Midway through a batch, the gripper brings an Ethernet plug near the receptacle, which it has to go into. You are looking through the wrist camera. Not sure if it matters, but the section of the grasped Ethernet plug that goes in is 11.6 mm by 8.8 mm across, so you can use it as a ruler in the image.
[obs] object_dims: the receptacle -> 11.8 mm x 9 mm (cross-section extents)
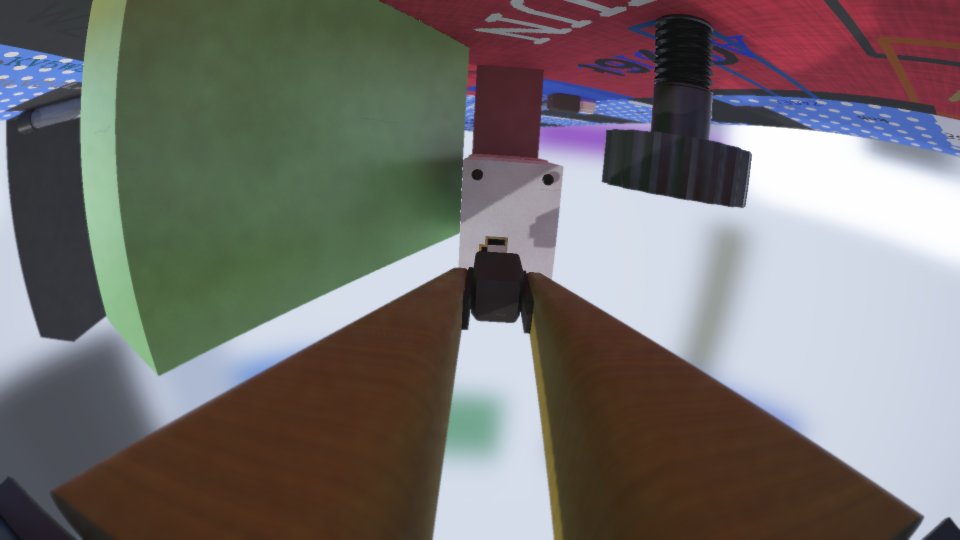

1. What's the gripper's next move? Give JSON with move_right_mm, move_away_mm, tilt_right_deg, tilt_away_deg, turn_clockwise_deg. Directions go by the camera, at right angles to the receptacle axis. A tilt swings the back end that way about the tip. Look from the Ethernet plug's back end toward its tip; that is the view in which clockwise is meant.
{"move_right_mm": 0.0, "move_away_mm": 0.0, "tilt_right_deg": 0, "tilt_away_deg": 0, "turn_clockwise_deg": 0}
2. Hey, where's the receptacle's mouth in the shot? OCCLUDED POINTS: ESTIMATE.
[495, 253]
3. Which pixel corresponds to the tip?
[495, 260]
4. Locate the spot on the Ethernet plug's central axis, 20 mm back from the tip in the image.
[496, 279]
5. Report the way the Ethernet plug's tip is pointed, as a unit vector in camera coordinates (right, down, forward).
[0.03, -0.31, 0.95]
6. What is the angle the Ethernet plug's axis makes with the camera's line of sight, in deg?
17
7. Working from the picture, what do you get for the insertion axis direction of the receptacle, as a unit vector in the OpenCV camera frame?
[0.03, -0.31, 0.95]
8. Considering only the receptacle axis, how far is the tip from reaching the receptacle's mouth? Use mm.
8.7 mm
